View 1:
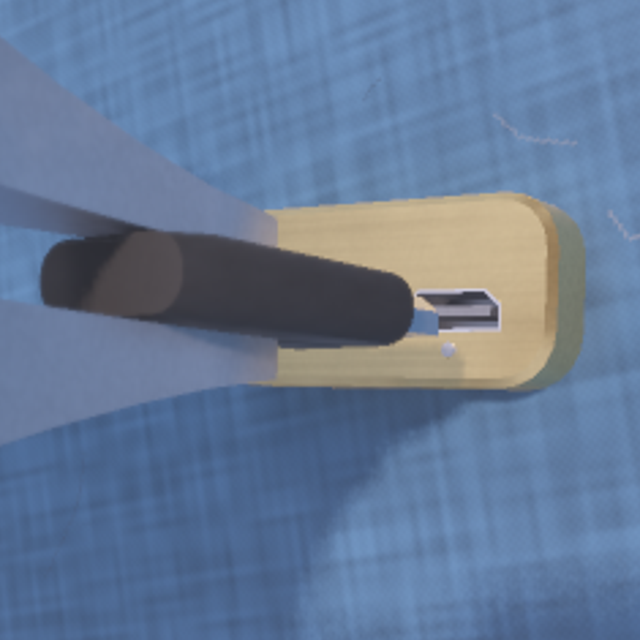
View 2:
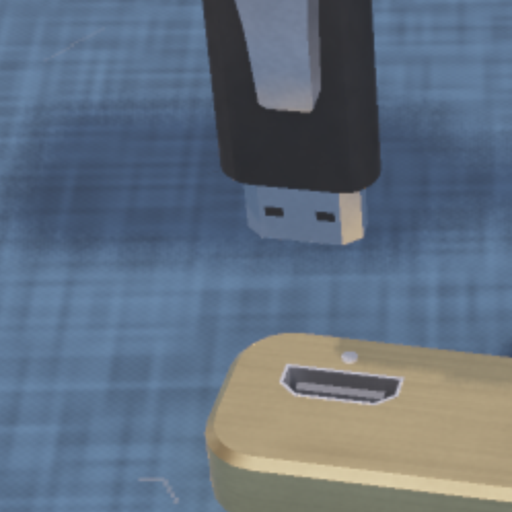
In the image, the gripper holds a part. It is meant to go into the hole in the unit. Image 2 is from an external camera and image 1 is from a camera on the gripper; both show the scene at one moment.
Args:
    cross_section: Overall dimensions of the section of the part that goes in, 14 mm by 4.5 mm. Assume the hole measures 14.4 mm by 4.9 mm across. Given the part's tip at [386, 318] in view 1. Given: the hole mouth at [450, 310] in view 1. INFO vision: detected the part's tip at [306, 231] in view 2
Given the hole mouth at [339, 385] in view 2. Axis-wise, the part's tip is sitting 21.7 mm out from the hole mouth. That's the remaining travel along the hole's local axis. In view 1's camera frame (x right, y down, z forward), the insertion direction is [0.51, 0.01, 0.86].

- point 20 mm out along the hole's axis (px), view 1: [369, 295]
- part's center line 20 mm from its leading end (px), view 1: [282, 302]
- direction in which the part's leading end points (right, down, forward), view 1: [0.51, 0.01, 0.86]
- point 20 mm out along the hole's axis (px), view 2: [329, 260]
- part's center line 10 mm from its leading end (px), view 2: [300, 163]
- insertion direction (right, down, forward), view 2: [-0.02, 0.74, 0.67]
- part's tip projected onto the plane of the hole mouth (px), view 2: [318, 367]
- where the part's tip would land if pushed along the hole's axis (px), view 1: [472, 332]

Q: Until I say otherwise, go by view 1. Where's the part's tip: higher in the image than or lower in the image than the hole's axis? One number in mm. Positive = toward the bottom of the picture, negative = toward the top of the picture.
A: 2.4

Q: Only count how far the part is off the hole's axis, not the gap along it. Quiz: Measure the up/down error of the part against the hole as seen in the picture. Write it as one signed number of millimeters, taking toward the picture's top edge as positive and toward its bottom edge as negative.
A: -2.4 mm

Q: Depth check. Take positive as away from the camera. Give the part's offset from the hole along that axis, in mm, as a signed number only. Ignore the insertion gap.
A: -3.9

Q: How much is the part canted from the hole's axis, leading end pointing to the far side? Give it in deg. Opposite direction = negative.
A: -0.3
